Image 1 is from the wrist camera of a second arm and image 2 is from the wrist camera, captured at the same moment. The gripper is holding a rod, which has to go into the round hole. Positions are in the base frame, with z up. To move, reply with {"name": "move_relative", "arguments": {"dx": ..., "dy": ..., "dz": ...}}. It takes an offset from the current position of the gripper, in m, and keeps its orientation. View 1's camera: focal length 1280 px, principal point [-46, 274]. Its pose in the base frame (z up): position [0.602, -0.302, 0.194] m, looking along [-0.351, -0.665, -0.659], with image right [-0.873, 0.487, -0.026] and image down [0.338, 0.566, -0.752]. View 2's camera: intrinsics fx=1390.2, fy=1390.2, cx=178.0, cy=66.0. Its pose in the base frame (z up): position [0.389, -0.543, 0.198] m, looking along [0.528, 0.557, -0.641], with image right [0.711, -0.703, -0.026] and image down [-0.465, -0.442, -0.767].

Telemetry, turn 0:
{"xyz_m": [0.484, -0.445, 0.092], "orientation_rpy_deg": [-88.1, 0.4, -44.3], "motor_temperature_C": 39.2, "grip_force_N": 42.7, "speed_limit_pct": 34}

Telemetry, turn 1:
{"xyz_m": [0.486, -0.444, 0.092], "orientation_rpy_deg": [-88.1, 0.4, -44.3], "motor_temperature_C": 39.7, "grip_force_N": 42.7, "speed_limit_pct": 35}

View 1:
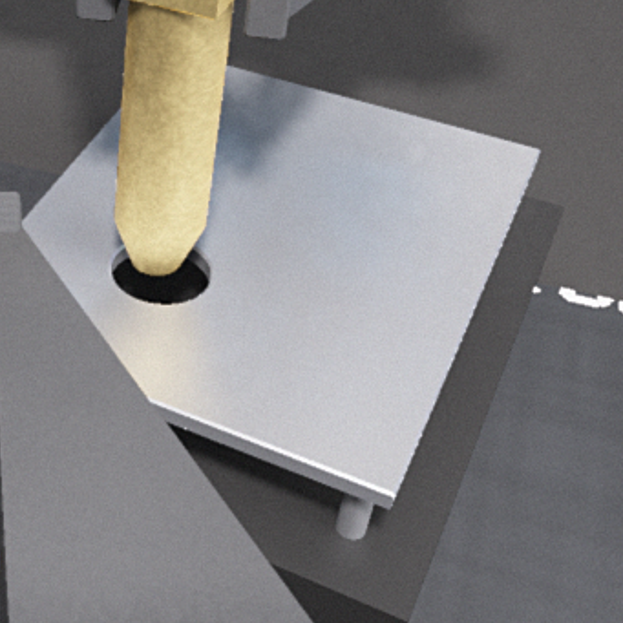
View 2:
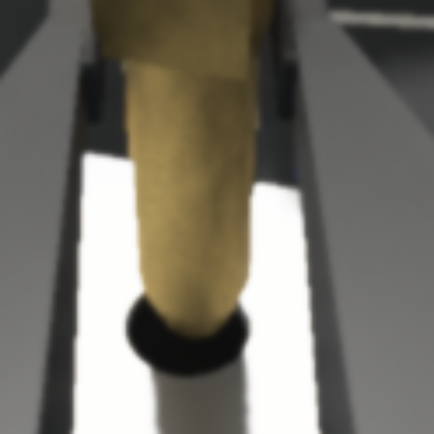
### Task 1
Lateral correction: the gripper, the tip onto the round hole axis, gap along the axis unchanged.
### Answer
{"name": "move_relative", "arguments": {"dx": -0.001, "dy": 0.001, "dz": 0.000}}
